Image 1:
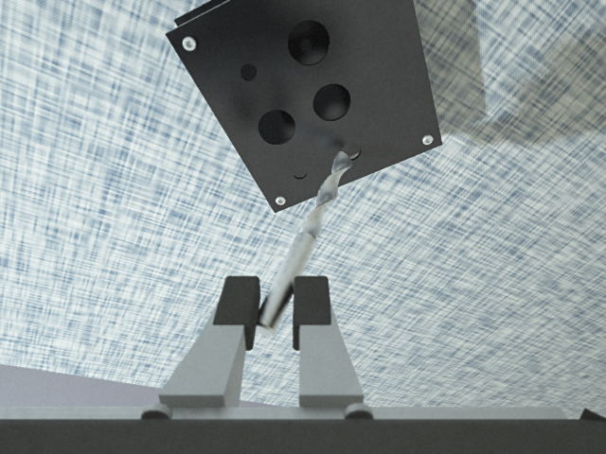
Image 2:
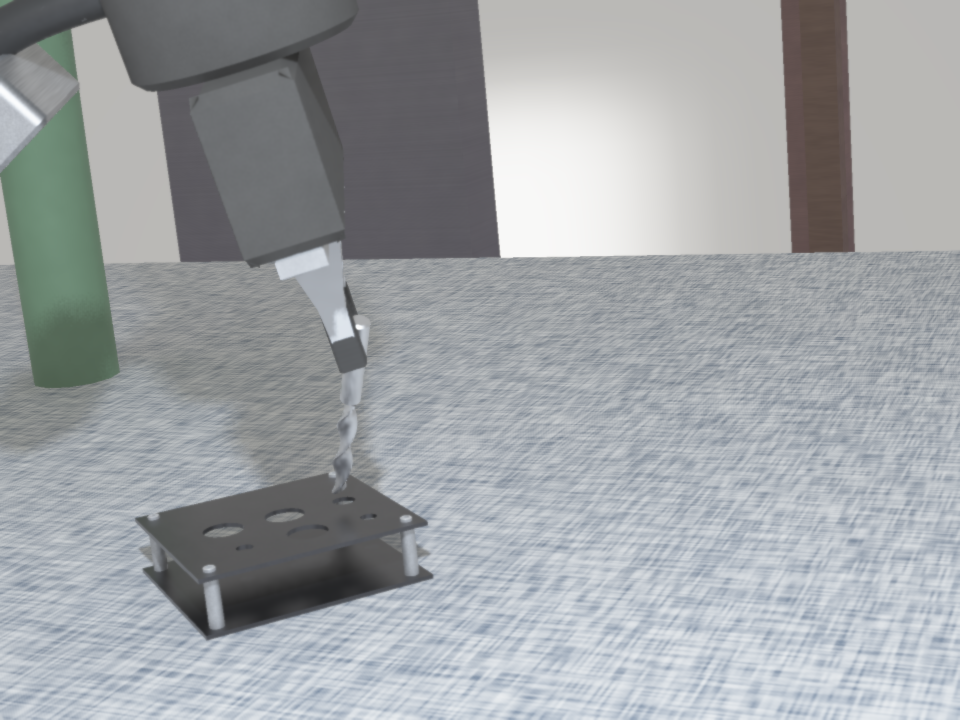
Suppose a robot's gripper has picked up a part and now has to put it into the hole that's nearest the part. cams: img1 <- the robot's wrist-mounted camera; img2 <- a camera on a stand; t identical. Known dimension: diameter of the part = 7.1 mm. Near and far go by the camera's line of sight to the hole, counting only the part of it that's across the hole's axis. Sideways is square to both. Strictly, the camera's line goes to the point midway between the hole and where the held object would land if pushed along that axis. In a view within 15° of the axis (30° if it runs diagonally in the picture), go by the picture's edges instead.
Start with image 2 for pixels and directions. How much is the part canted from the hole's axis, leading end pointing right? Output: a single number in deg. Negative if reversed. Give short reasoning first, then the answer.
Leading end at (339, 488)
50 mm back along its center line: (352, 383)
If it were straight, that would be at (323, 352)
The difference has a component of 24.8 px right
At about 2.94 px/mm, that's 24.8 / 2.94 = 8.4 mm
Its tail end leans asin(8.4 / 50) = 10° that way, so its leading end points left
Final answer: -10
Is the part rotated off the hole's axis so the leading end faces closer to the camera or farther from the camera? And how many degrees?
Farther, 28 degrees
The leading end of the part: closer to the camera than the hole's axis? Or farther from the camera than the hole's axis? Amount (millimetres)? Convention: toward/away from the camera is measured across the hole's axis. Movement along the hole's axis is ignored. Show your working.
Image 2: leading end at (339, 488), hole at (343, 500)
Image 1: leading end at (345, 157), hole at (351, 151)
Let g be the gap along the axis, d the offset away from image 2's camera, and s the offset to the right in image 2
s ≈ -1.1 mm
In image 2 it looks 4.5 mm out along the axis: 0.95 g + 0.31 d = 4.5
In image 1 it looks -2.8 mm across the axis (right is positive): 0.93 d - 0.37 s = -2.8
Solving: g = 5.9 mm, d = -3.4 mm
Final answer: Closer, 3.4 mm
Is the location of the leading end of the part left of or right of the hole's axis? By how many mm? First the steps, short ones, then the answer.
Leading end at (339, 488), hole at (343, 500)
Gap along the axis ≈ 5.8 mm
Pushed straight in, it lands at (341, 504)
Its miss has a component of 3.1 px left
Scale that way ≈ 2.81 px/mm
Offset = 3.1 / 2.81 = 1.1 mm
Final answer: Left, 1.1 mm
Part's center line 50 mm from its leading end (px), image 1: (298, 255)
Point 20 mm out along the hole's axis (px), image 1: (362, 178)
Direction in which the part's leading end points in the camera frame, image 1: [0.36, -0.73, 0.58]
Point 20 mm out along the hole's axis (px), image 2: (337, 447)
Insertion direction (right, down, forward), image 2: [0.09, 0.97, 0.23]
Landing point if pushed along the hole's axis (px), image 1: (342, 150)
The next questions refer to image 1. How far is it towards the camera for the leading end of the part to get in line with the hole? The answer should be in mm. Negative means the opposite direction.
-2.3
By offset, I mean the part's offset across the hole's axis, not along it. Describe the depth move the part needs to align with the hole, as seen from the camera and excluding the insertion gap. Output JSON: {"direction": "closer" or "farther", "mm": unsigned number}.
{"direction": "farther", "mm": 2.3}
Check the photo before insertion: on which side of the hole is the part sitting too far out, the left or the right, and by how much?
The left, 2.9 mm
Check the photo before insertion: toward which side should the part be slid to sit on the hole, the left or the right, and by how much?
The right, 2.9 mm
